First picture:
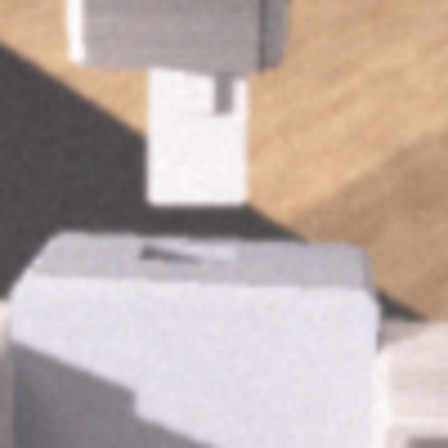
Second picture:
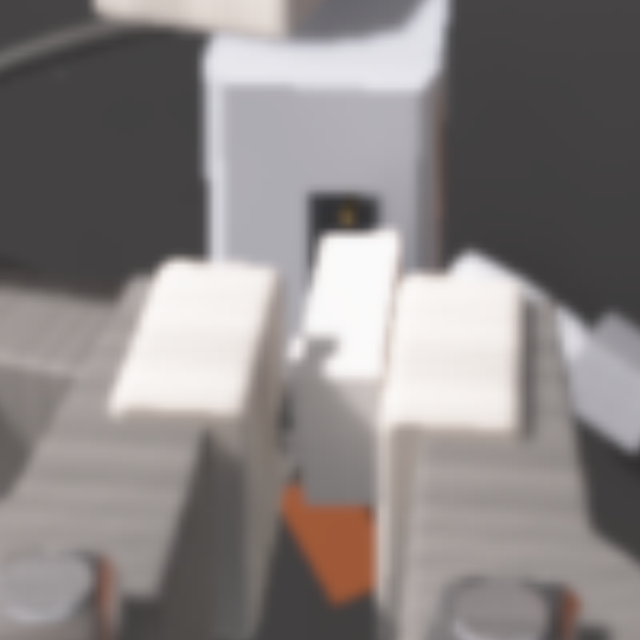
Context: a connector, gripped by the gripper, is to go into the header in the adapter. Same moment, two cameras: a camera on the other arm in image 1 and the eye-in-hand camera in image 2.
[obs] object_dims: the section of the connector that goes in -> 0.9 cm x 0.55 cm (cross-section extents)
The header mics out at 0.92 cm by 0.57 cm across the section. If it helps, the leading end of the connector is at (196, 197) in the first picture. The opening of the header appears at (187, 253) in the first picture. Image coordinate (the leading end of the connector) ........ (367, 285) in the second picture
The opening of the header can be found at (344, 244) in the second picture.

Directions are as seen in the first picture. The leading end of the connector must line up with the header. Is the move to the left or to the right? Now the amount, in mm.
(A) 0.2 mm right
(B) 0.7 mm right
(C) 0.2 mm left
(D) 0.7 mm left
D
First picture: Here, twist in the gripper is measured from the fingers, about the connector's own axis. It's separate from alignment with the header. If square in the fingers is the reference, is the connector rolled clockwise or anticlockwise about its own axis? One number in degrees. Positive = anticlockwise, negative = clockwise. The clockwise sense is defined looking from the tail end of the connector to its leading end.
6
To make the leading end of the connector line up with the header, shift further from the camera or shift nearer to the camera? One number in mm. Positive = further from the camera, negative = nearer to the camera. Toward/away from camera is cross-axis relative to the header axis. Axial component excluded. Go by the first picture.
-2.2
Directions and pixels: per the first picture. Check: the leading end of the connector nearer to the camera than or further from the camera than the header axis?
Further
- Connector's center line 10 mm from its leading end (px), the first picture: (197, 96)
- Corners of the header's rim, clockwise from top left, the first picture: (144, 243), (236, 247), (232, 263), (136, 259)
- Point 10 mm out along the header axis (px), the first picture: (189, 153)
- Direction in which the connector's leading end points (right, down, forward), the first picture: [-0.02, 0.97, 0.26]
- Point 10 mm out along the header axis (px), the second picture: (331, 312)
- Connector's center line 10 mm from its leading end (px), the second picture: (355, 358)
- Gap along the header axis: 5.1 mm
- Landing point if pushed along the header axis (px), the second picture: (373, 251)
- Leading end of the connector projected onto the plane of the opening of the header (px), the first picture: (195, 247)
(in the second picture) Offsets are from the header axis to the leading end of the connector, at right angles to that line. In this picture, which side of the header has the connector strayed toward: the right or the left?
It has strayed toward the right.
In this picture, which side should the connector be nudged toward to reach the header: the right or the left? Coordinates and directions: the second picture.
It should be nudged toward the left.
